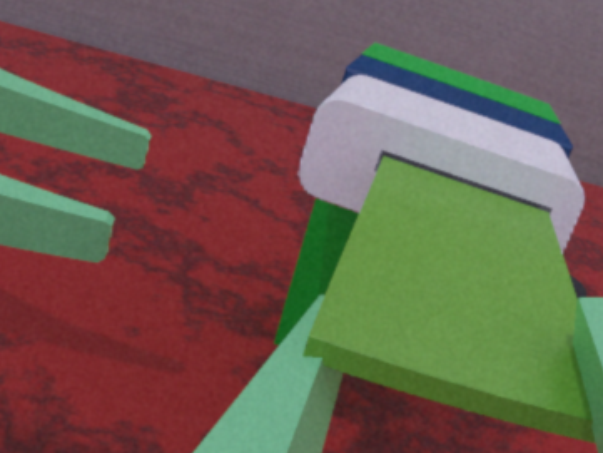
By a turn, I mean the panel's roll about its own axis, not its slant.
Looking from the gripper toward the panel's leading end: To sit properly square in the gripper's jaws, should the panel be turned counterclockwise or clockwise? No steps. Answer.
counterclockwise

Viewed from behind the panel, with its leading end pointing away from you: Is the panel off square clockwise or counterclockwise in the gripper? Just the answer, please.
clockwise
